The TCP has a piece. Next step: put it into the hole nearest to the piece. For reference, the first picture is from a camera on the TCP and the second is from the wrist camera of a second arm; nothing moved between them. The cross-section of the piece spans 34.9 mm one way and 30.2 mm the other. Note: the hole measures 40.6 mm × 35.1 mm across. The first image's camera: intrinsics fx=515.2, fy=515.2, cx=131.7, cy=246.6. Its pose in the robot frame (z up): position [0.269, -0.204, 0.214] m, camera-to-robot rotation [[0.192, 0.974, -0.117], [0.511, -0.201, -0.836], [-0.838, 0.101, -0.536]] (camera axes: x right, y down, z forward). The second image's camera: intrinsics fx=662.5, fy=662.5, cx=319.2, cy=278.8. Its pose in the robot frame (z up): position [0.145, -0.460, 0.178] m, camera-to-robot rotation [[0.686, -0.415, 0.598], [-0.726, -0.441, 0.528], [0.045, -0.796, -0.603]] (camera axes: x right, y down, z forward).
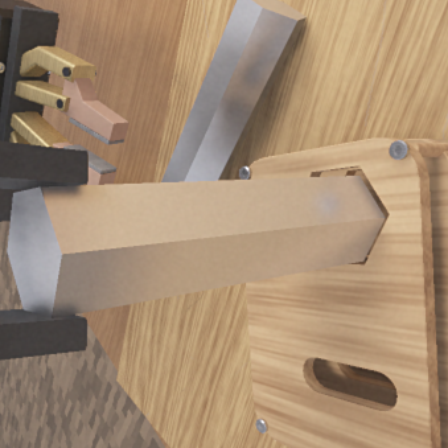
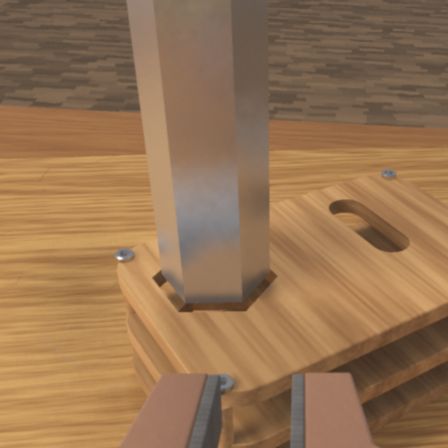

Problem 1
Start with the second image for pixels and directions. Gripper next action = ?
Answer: It's lined up and straight, so push it straight in.
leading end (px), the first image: (340, 219)
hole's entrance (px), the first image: (337, 216)
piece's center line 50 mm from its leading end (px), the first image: (241, 230)
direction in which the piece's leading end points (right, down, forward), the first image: [0.84, -0.10, 0.54]
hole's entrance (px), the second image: (215, 277)
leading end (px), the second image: (216, 273)
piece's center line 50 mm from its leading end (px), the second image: (206, 130)
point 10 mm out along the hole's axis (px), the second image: (213, 251)
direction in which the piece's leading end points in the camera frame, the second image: [-0.04, 0.79, 0.61]
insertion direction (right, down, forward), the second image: [-0.04, 0.80, 0.60]
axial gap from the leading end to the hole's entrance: 0.0 cm
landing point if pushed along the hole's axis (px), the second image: (216, 273)
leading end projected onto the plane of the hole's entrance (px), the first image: (340, 219)
